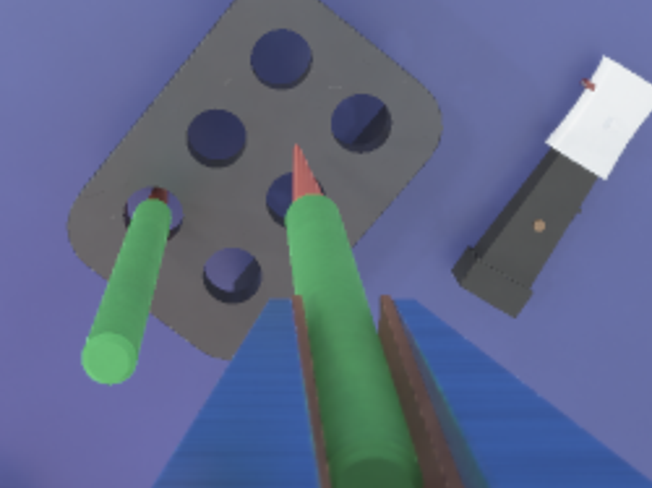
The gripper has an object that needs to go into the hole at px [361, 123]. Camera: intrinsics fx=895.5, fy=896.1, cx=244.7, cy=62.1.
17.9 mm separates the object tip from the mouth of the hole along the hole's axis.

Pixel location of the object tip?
(296, 147)

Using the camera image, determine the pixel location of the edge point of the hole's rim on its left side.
(330, 123)

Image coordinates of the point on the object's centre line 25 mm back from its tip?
(305, 184)

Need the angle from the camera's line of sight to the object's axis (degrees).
15.1

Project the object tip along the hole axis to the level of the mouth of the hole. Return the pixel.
(292, 126)

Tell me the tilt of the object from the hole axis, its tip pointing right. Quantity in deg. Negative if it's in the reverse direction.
0.0

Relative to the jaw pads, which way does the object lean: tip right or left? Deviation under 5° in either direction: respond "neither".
neither
